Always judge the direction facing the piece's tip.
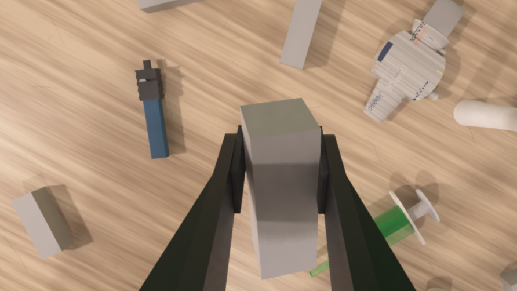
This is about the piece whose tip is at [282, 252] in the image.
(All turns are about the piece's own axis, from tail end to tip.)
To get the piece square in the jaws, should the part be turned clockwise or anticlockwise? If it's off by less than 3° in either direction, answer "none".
anticlockwise
